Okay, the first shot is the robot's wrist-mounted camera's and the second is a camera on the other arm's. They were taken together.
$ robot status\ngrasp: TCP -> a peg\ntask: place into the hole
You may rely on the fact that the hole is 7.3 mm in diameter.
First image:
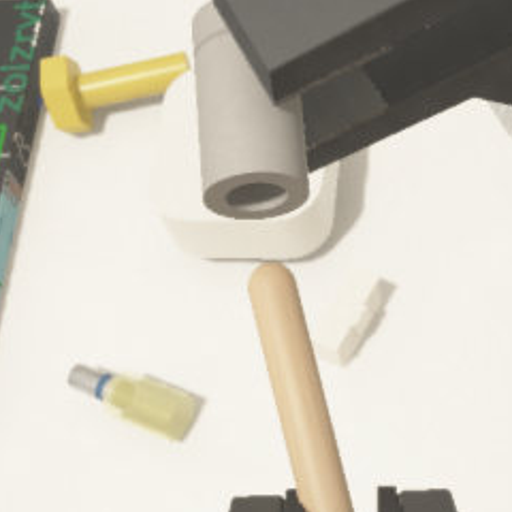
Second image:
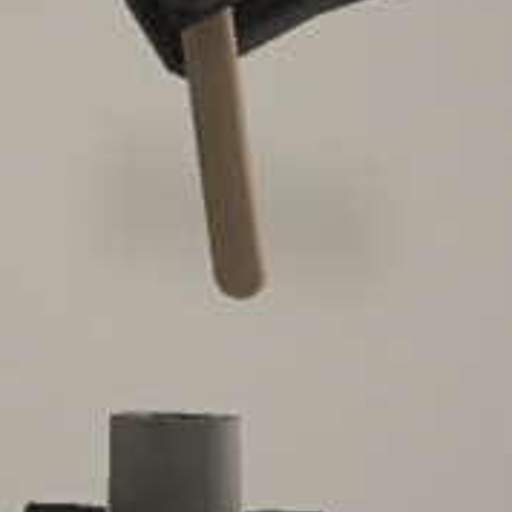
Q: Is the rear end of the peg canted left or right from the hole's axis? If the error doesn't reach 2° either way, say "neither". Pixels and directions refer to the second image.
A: left

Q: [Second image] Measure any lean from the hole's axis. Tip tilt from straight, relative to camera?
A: 9° away from the camera.

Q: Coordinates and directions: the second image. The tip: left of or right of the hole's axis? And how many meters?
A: right, 0.0067 m

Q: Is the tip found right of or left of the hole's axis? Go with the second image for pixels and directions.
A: right

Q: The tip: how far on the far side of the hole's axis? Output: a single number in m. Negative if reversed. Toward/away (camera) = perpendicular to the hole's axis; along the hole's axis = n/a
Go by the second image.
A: -0.0006
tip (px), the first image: (266, 263)
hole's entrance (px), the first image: (256, 197)
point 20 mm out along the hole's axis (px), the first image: (269, 362)
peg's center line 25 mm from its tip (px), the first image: (323, 493)
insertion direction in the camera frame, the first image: [-0.09, -0.96, 0.28]
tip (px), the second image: (244, 298)
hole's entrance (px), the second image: (174, 416)
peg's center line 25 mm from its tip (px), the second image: (209, 46)
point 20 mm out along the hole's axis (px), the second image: (175, 208)
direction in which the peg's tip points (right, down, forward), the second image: [0.13, 0.99, -0.09]
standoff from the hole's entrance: 0.0111 m
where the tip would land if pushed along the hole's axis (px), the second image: (245, 418)
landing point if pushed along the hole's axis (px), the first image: (258, 169)

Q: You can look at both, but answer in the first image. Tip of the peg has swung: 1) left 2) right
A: 1

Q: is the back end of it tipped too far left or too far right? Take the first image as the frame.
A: right
